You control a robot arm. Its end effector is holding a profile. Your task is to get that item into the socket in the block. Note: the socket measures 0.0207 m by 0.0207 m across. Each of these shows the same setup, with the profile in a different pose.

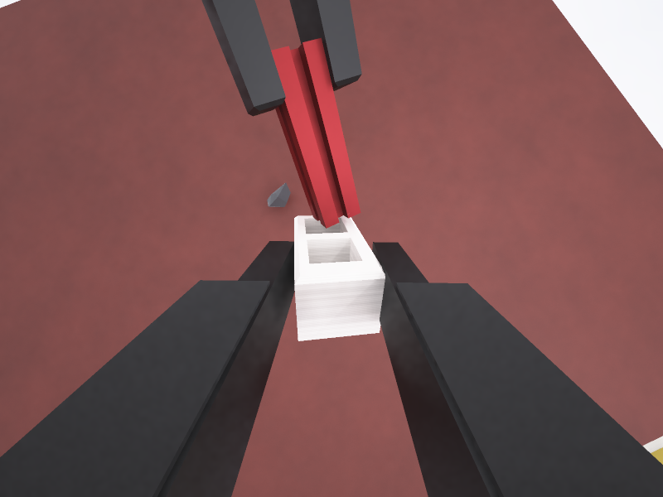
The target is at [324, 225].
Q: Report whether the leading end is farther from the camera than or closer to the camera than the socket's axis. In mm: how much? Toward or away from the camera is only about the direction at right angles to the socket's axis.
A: farther, 5.4 mm
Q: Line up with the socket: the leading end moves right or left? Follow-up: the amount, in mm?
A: left, 5.7 mm
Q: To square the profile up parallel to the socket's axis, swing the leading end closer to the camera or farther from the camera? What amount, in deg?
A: closer, 3.8°
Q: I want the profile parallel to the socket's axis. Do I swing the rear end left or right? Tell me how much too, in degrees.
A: right, 16.9°
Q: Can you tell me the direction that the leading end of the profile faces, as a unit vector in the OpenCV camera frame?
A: [0.27, 0.82, 0.51]
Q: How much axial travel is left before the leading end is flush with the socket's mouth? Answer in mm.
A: 3.7 mm

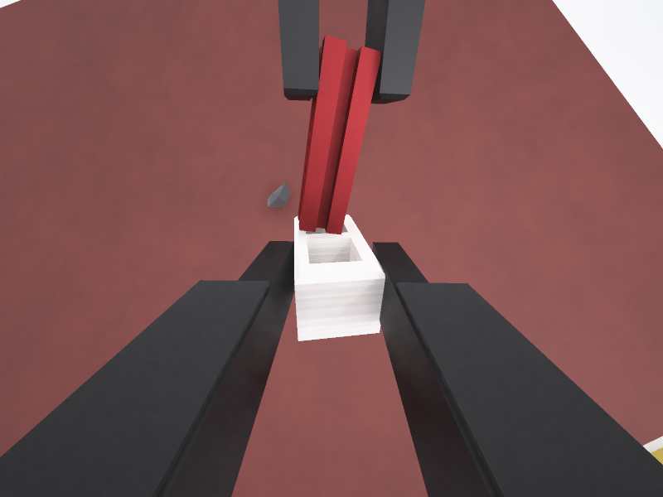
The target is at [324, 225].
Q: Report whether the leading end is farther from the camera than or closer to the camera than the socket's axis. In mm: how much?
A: closer, 3.7 mm
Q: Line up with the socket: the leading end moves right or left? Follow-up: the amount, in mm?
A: right, 3.4 mm
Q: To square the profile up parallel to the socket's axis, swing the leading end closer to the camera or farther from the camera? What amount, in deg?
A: farther, 1.3°
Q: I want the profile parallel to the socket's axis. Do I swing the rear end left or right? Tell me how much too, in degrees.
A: left, 9.3°
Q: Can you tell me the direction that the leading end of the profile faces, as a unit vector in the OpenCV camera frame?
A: [-0.18, 0.88, 0.44]
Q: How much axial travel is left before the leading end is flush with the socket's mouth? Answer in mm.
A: 1.8 mm

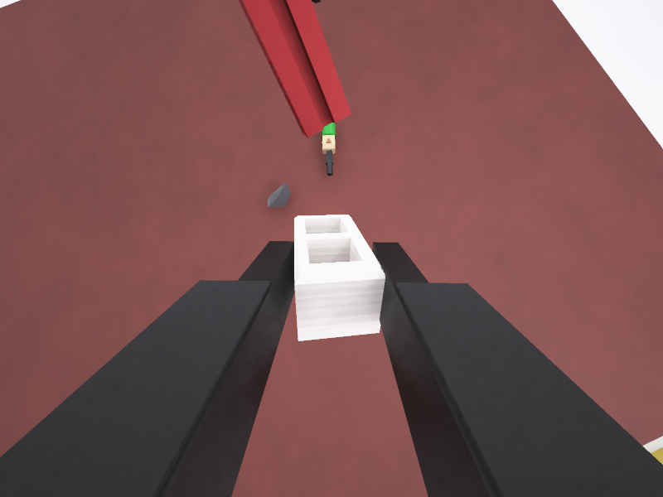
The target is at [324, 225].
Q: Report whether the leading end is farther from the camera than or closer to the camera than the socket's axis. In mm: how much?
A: farther, 4.6 mm
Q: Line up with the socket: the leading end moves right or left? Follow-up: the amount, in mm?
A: right, 0.4 mm
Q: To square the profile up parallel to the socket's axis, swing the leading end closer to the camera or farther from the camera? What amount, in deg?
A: closer, 7.8°
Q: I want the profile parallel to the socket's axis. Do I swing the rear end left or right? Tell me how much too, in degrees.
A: right, 26.2°
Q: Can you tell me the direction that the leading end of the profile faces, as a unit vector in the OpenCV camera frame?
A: [0.42, 0.73, 0.54]
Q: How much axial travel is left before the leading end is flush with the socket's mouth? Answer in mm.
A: 46.3 mm

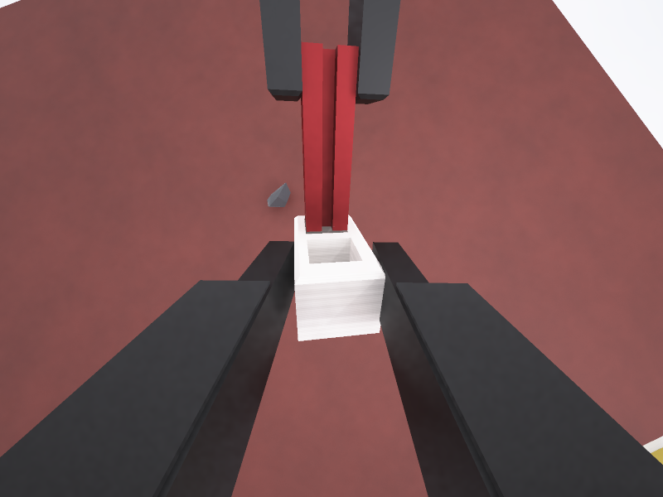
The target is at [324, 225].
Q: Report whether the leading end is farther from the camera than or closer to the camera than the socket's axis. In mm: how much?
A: 0.0 mm
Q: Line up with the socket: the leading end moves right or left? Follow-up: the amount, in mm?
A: 0.0 mm
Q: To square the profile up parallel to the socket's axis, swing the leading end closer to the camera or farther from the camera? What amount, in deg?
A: 0.0°
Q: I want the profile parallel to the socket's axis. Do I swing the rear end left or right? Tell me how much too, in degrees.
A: 0.0°
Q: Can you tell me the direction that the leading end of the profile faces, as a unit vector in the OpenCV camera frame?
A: [-0.02, 0.88, 0.47]
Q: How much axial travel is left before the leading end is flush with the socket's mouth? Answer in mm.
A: 1.0 mm

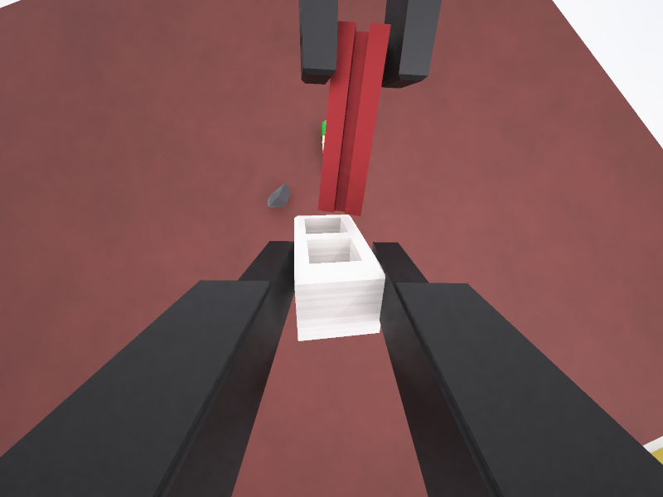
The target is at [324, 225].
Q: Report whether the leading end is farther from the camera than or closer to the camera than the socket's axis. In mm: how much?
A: closer, 1.5 mm
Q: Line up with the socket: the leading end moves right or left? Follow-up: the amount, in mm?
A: left, 8.2 mm
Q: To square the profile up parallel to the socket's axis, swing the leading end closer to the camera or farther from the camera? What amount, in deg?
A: farther, 9.2°
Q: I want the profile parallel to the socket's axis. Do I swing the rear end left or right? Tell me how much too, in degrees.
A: left, 5.0°
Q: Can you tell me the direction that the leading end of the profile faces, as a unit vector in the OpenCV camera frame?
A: [-0.11, 0.94, 0.33]
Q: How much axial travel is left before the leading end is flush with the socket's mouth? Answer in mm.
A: 9.0 mm

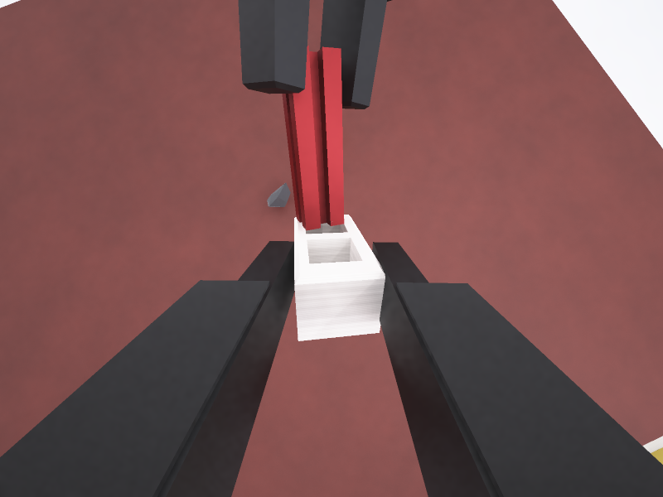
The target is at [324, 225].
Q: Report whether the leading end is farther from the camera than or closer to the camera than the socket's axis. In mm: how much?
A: farther, 2.5 mm
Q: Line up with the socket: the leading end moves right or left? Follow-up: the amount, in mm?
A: right, 2.9 mm
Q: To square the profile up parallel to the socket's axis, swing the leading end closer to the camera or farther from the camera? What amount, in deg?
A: farther, 2.0°
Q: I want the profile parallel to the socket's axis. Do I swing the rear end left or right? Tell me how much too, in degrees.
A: right, 3.7°
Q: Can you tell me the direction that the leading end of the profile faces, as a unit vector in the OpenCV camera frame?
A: [0.04, 0.89, 0.44]
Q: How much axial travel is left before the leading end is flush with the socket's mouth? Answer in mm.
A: 1.2 mm

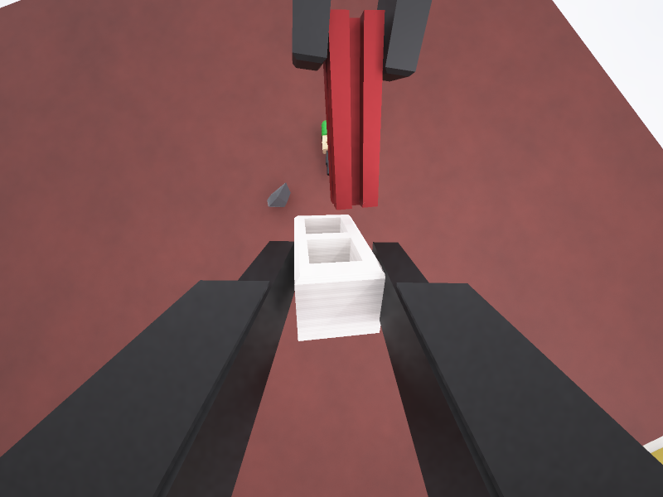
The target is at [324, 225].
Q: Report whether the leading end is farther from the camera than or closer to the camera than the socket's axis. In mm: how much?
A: farther, 3.1 mm
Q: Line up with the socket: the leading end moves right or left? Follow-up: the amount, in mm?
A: left, 13.9 mm
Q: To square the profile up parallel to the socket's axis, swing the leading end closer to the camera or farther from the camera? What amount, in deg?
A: farther, 2.8°
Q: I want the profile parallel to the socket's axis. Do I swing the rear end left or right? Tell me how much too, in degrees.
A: right, 4.5°
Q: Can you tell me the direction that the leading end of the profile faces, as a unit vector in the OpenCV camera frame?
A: [0.05, 0.90, 0.43]
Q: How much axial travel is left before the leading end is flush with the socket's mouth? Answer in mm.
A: 11.3 mm

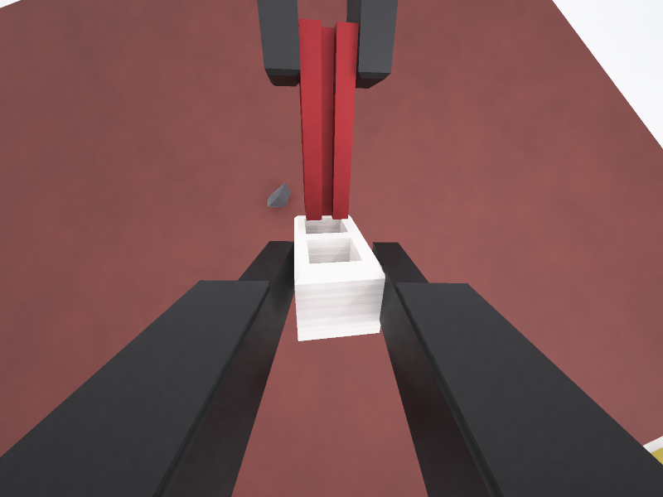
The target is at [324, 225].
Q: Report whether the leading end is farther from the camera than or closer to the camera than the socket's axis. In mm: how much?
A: 0.0 mm
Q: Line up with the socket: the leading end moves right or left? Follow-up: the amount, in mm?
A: 0.0 mm
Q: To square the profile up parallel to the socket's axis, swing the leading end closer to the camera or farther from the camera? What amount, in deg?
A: closer, 0.1°
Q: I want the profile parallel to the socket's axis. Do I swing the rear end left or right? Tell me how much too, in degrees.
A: right, 0.4°
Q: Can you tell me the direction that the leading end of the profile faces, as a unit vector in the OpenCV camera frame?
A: [-0.02, 0.88, 0.48]
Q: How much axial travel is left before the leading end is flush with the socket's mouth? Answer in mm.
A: 6.8 mm
